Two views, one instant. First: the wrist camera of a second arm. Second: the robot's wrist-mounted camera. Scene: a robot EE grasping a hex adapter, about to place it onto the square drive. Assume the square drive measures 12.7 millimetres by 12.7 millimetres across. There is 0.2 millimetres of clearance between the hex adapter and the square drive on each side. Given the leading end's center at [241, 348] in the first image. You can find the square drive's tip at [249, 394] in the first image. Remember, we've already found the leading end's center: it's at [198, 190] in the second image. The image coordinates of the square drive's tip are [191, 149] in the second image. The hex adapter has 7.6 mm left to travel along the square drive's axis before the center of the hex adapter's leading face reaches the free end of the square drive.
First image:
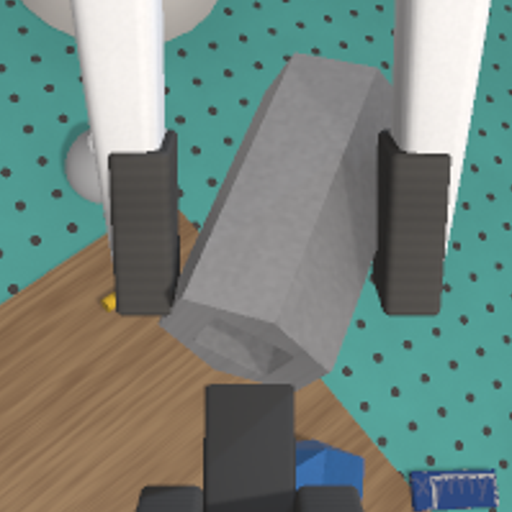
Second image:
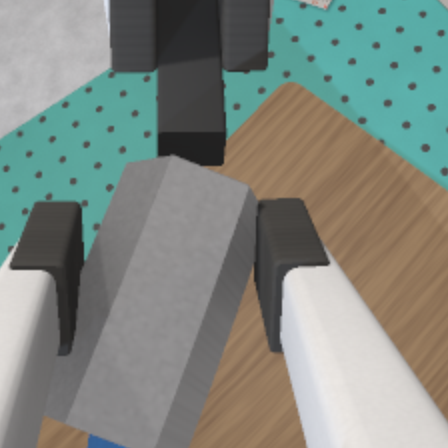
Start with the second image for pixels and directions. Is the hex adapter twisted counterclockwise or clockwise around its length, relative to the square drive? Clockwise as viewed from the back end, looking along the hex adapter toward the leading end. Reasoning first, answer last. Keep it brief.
Across its leading end, its midline runs from [140, 179] to [260, 202]
Matched to the square drive, that would run from [136, 170] to [261, 210]
So it's rolled about 19° counterclockwise
Final answer: Counterclockwise
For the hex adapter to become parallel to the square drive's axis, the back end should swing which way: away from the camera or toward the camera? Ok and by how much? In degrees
Toward, 6°
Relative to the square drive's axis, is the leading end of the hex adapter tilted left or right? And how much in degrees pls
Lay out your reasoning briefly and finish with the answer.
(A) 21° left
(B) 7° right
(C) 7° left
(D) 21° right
Leading end at [198, 190]
30 mm back along its center line: [140, 342]
If it were straight, that would be at [203, 347]
The difference has a component of 63.1 px left
At about 5.91 px/mm, that's 63.1 / 5.91 = 10.7 mm
Its back end leans asin(10.7 / 30) = 21° that way, so its leading end points right
Final answer: D
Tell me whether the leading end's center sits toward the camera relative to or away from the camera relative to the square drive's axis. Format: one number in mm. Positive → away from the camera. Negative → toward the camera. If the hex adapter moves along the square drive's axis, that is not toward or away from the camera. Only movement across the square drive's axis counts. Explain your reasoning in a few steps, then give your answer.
The second image: leading end at [198, 190], square drive at [191, 149]
The first image: leading end at [241, 348], square drive at [249, 394]
Let g be the gap along the axis, d the offset away from the second image's camera, and s the offset to the right in the second image
s ≈ 1.1 mm
In the second image it looks 7.5 mm out along the axis: 0.86 g + 0.51 d = 7.5
In the first image it looks 7.0 mm out along the axis: 0.97 g - 0.22 d + 0.01 s = 7.0
Solving: g = 7.6 mm, d = 1.8 mm
Final answer: 1.8
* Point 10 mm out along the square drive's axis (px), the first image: [249, 329]
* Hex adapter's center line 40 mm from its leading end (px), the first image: [326, 143]
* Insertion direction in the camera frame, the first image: [0.00, 0.96, -0.28]
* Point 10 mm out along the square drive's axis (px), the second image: [192, 197]
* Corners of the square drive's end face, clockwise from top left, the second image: [156, 132], [227, 131], [223, 166], [157, 166]
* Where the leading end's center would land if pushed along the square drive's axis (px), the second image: [197, 154]
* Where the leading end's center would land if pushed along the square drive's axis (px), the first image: [241, 397]
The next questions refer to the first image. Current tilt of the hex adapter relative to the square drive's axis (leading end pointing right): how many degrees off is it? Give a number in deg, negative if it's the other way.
-21
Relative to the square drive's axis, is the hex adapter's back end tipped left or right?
Right
